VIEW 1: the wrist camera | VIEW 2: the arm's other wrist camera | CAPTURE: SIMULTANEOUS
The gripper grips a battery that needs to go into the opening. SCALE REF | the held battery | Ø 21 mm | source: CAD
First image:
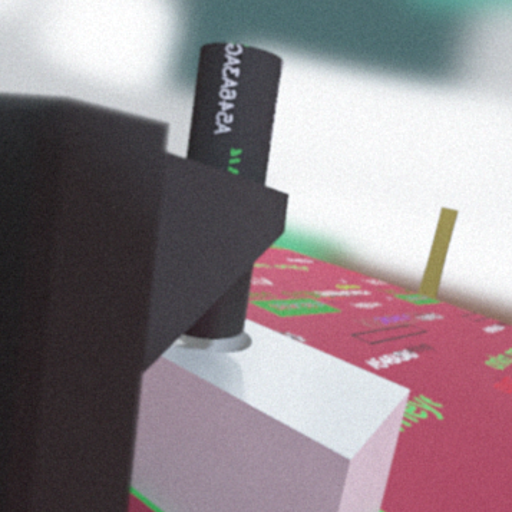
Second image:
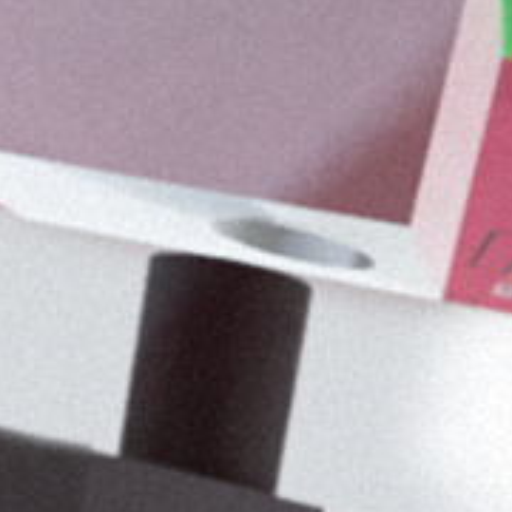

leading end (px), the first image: [204, 325]
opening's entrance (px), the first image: [213, 334]
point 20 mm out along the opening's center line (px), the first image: [226, 267]
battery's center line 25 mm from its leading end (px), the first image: [217, 231]
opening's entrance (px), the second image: [292, 245]
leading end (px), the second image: [232, 272]
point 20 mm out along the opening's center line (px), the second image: [259, 392]
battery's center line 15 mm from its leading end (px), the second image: [212, 391]
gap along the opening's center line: 6.5 mm
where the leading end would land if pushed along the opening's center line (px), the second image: [243, 220]
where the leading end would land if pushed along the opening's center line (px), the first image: [200, 348]
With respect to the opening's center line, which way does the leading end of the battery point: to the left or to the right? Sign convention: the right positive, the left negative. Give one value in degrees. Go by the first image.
3
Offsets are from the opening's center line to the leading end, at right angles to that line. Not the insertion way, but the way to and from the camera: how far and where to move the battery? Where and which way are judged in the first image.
10.7 mm farther from the camera
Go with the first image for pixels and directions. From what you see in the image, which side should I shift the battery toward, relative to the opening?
The right
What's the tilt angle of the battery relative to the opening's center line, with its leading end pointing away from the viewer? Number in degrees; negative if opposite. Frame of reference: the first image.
-1
